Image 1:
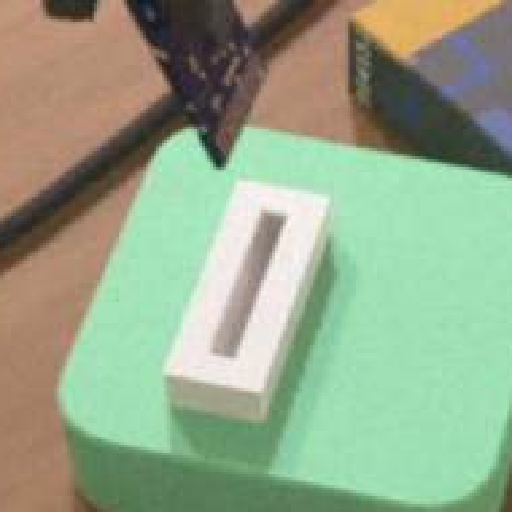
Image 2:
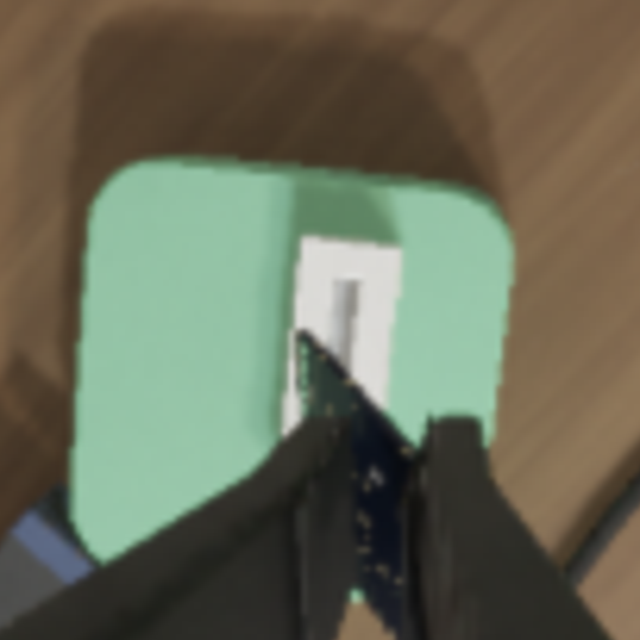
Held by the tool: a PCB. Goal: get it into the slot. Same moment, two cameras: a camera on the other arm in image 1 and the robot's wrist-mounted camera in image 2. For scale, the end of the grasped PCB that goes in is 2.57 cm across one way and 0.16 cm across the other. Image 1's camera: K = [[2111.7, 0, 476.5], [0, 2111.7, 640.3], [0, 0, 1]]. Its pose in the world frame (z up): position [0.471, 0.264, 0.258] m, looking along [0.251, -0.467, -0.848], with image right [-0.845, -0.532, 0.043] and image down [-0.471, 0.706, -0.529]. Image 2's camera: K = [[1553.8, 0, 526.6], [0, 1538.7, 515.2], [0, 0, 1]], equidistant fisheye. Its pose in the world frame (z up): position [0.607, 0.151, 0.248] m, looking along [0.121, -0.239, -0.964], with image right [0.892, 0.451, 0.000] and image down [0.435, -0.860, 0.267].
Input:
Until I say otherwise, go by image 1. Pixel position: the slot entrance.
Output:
(249, 282)

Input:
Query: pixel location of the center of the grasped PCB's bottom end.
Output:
(243, 119)

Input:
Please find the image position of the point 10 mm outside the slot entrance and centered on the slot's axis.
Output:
(245, 234)

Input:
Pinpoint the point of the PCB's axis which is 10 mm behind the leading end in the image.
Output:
(208, 53)

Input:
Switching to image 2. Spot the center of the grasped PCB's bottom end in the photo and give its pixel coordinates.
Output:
(302, 420)

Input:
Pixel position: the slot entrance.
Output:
(337, 372)

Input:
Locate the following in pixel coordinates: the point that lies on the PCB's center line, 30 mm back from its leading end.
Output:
(391, 531)

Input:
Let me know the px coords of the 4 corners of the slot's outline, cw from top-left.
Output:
(333, 277), (359, 280), (340, 464), (315, 461)

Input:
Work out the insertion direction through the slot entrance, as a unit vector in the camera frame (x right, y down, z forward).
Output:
[0.00, -0.27, 0.96]

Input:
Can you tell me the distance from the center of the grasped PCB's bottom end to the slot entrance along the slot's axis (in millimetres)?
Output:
31 mm

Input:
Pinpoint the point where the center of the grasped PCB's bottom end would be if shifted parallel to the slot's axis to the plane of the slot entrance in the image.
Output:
(332, 375)

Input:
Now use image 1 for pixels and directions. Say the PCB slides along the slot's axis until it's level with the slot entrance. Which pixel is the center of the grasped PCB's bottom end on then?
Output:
(254, 280)

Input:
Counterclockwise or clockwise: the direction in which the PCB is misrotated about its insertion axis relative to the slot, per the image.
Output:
counterclockwise

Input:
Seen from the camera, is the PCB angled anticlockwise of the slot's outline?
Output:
Yes

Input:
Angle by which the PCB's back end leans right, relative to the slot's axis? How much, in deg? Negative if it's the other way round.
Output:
-23

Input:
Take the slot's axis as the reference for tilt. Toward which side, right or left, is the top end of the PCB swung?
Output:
left

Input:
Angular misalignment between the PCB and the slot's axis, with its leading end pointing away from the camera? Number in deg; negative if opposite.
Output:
-21

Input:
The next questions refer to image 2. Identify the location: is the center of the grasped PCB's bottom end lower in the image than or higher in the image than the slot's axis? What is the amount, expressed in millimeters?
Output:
Lower, 1 mm

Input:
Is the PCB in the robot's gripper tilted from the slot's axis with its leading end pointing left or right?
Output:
Left

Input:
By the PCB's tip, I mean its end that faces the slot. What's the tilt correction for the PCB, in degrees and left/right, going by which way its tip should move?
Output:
27° right
